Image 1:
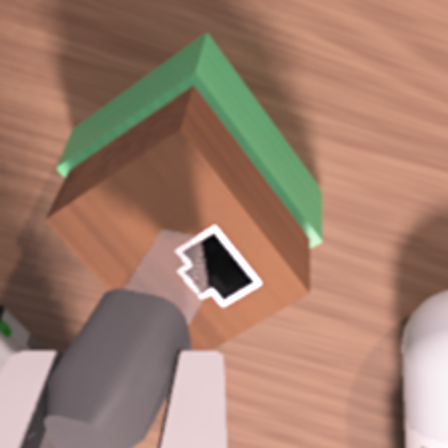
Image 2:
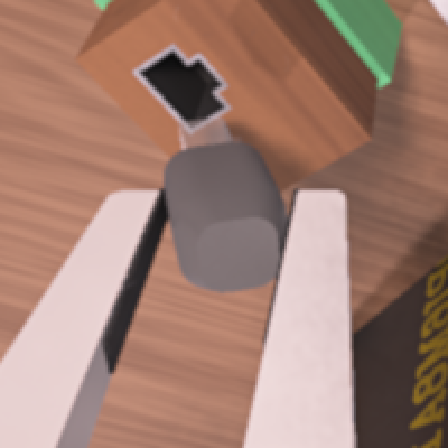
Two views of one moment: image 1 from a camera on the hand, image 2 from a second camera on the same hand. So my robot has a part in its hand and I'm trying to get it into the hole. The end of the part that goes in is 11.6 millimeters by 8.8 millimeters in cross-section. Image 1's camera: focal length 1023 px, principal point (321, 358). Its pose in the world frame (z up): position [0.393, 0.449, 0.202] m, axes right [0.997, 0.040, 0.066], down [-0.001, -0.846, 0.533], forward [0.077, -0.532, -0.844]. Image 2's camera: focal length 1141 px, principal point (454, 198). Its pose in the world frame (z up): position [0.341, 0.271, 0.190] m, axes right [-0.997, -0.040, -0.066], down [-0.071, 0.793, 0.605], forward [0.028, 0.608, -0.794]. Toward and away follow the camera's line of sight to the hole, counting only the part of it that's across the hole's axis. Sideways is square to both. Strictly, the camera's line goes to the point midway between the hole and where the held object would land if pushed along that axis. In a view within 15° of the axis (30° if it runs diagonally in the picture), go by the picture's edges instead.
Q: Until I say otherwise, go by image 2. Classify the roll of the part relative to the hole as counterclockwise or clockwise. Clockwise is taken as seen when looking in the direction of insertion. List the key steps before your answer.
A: Across its tip, its midline runs from (175, 159) to (234, 152)
Matched to the hole, that would run from (182, 174) to (227, 137)
So it's rolled about 34° clockwise
Final answer: Clockwise
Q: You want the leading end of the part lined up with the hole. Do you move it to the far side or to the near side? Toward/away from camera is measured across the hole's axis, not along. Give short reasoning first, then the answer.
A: Image 2: tip at (205, 155), hole at (182, 90)
Image 1: tip at (186, 259), hole at (219, 267)
Let g be the gap along the axis, d the offset away from image 2's camera, and s the offset to the right in image 2
s ≈ 6.5 mm
In image 2 it looks 8.1 mm out along the axis: 0.53 g + 0.85 d - 0.03 s = 8.1
In image 1 it looks -0.3 mm out along the axis: 0.5 g - 0.84 d - 0.19 s = -0.3
Solving: g = 8.9 mm, d = 4.2 mm
Final answer: Near side
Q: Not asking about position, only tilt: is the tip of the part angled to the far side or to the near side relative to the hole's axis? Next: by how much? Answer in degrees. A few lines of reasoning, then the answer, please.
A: Tip at (205, 155)
30 mm back along its center line: (230, 229)
If it were straight, that would be at (164, 279)
The difference has a component of 58.5 px to the near side
At about 6.01 px/mm, that's 58.5 / 6.01 = 9.7 mm
Its rear end leans asin(9.7 / 30) = 19° that way, so its tip points to the far side
Final answer: 19° to the far side
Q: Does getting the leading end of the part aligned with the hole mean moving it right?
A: No
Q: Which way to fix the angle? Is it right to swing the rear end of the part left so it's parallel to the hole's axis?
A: Yes
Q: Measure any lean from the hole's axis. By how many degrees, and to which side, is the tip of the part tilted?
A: 11° to the left
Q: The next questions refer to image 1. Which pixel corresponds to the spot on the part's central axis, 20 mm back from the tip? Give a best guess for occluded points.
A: (134, 345)
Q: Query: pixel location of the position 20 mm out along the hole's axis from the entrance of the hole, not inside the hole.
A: (208, 330)
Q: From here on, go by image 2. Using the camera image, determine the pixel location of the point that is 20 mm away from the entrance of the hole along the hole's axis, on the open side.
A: (154, 159)
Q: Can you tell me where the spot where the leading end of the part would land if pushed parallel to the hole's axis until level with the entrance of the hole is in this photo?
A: (215, 125)
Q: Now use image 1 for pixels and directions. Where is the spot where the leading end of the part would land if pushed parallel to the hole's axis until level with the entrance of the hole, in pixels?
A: (191, 233)
